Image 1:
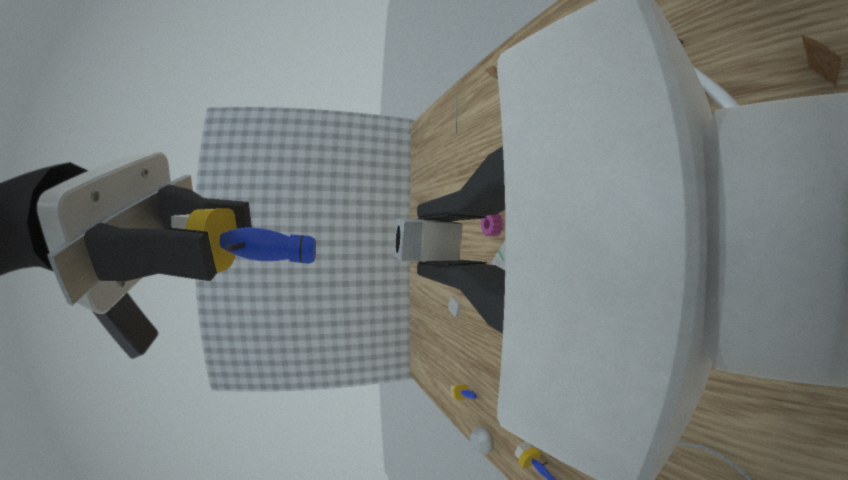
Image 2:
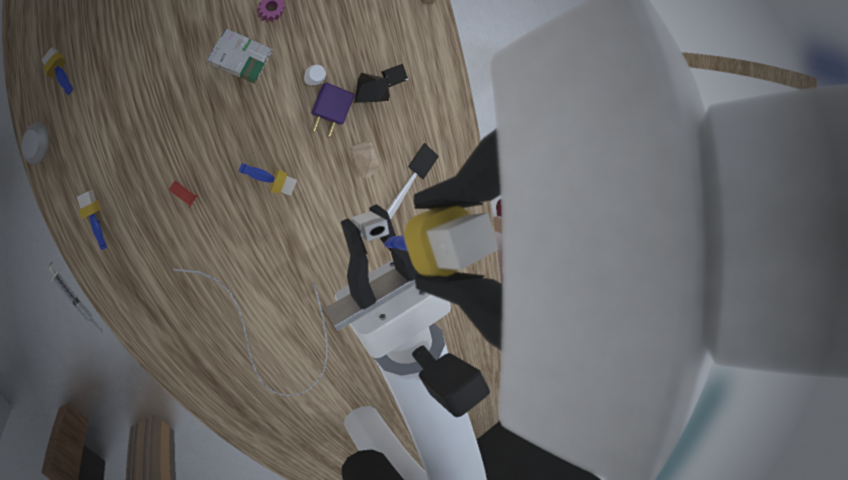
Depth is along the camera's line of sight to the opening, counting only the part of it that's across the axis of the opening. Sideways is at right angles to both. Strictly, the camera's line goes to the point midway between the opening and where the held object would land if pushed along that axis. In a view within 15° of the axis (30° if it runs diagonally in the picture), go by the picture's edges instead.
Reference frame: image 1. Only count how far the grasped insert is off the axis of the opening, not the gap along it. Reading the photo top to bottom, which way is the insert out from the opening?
Toward the bottom
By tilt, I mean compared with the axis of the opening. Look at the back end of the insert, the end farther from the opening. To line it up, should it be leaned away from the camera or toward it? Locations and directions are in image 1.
Toward it
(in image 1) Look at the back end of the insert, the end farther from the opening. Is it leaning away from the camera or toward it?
Away
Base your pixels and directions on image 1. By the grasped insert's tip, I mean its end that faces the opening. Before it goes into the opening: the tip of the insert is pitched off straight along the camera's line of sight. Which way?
Toward the lens
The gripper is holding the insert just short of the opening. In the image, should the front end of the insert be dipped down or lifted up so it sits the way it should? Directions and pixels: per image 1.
up
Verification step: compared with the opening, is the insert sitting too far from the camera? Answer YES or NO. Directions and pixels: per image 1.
YES
